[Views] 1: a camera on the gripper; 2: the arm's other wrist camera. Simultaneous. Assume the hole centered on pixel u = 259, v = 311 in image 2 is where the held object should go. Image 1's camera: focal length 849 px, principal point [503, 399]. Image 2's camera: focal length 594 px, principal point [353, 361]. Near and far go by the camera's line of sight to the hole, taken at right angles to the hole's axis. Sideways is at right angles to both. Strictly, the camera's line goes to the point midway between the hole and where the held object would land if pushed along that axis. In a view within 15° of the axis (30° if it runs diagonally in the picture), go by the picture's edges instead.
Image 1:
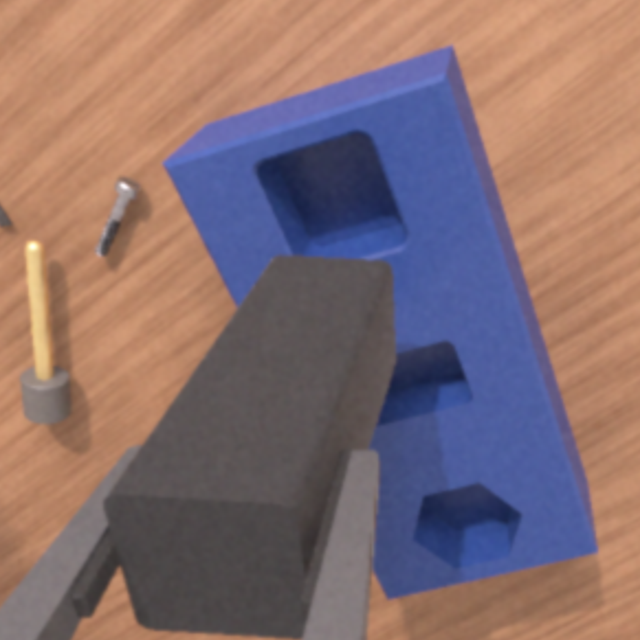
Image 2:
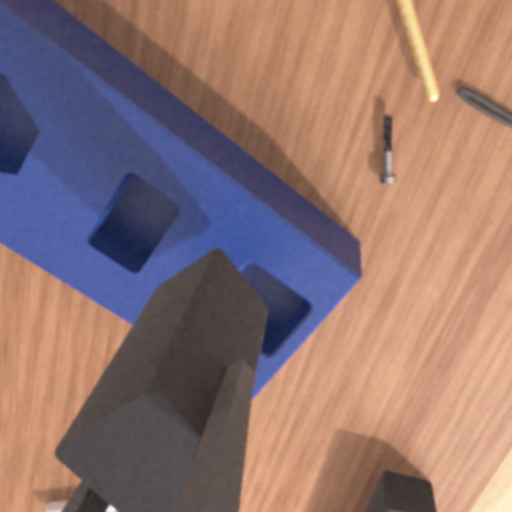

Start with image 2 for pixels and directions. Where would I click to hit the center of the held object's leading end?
[212, 301]

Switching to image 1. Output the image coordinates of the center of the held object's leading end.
[335, 312]

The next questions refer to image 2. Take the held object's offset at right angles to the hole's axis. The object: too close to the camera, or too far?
Too close

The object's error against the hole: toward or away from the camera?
Toward

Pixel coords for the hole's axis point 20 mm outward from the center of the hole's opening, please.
[253, 335]

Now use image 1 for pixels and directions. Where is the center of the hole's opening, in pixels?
[332, 206]

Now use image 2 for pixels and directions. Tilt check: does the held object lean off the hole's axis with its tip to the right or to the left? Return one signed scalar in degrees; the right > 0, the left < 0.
-1

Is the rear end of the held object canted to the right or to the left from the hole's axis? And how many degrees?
Right, 1 degree

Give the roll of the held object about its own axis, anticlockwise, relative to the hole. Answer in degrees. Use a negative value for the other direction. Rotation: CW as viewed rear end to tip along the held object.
-19

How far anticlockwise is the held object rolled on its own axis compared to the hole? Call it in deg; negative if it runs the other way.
-19

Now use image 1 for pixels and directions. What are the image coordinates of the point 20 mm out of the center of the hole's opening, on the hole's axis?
[319, 233]

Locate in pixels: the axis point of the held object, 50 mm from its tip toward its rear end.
[283, 421]

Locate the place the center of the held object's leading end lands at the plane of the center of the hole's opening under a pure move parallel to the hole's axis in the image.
[348, 277]

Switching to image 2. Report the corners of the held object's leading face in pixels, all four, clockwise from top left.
[151, 289], [219, 245], [270, 311], [206, 352]

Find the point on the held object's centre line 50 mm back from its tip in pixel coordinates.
[185, 369]

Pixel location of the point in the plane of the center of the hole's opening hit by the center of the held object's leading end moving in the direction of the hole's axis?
[223, 276]

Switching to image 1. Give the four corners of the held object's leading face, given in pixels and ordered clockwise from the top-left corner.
[269, 254], [392, 260], [396, 367], [282, 360]

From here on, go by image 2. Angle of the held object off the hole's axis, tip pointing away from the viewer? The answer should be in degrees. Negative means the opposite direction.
+3

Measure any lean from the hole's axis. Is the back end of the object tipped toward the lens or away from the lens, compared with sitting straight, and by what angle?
Toward the lens, 3°
